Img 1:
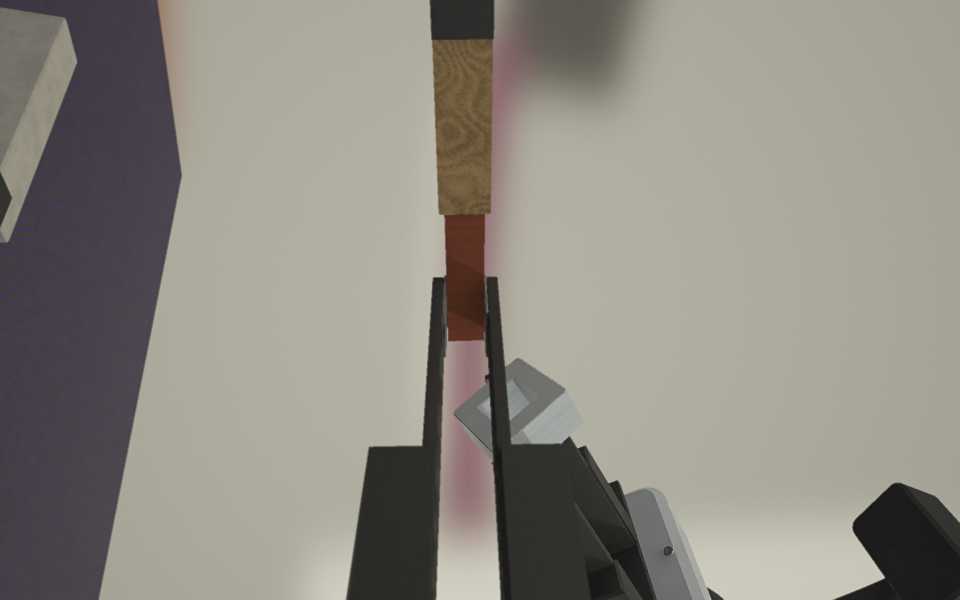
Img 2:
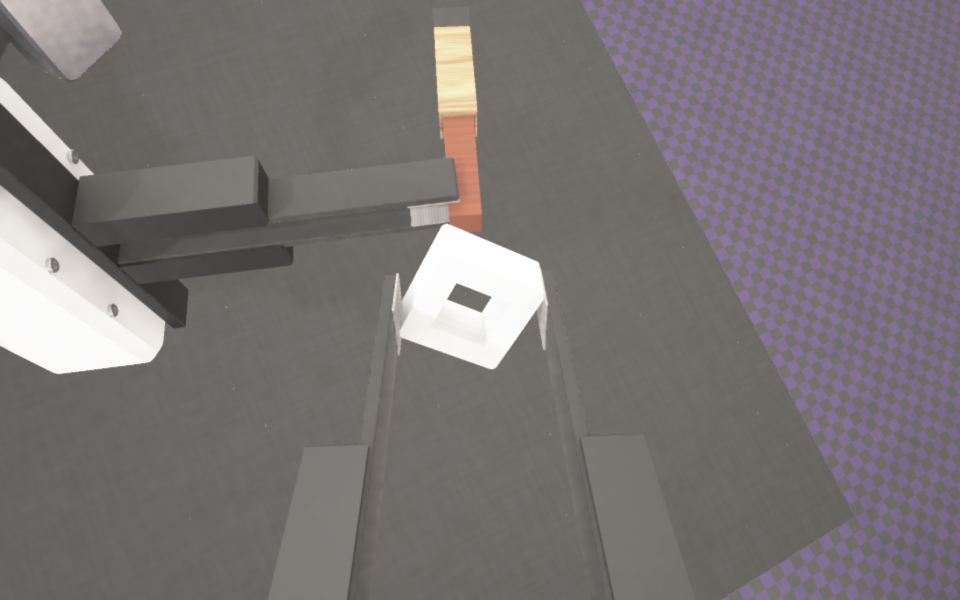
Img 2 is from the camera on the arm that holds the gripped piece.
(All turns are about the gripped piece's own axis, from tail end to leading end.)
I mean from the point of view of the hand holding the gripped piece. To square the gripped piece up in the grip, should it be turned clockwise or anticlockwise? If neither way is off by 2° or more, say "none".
Anticlockwise
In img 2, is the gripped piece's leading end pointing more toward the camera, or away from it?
Away
